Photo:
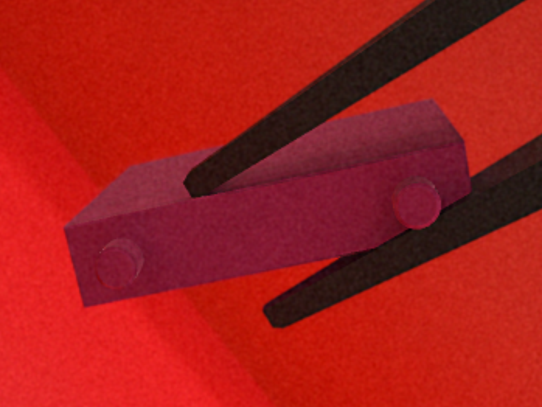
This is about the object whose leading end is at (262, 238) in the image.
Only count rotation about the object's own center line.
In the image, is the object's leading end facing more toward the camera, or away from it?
toward
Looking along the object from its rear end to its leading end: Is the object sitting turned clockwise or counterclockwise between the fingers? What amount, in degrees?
19.5 degrees counterclockwise
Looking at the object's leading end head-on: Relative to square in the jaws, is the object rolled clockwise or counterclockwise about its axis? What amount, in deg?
19.5 degrees clockwise
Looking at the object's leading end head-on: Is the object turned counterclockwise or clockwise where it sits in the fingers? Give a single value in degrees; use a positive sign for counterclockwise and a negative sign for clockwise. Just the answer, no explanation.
-19.5
